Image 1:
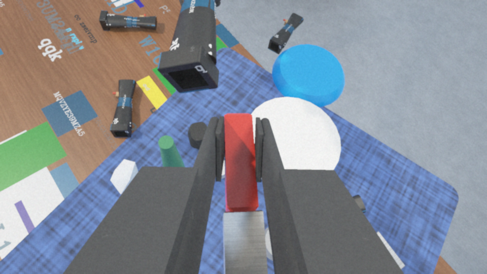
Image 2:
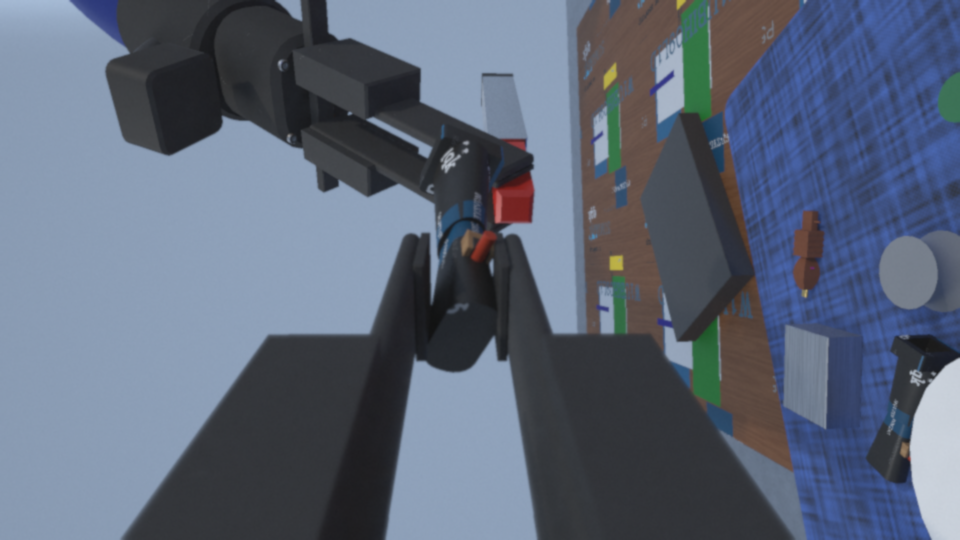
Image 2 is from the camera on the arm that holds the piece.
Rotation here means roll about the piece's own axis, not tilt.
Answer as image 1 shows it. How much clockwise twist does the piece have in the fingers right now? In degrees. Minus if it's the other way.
-23
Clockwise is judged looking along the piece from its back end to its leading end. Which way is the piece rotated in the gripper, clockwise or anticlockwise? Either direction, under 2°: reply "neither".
clockwise
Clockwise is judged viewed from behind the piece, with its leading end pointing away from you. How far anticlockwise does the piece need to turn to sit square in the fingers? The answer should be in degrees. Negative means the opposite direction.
23
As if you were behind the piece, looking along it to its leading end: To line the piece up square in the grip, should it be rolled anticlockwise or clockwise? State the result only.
anticlockwise
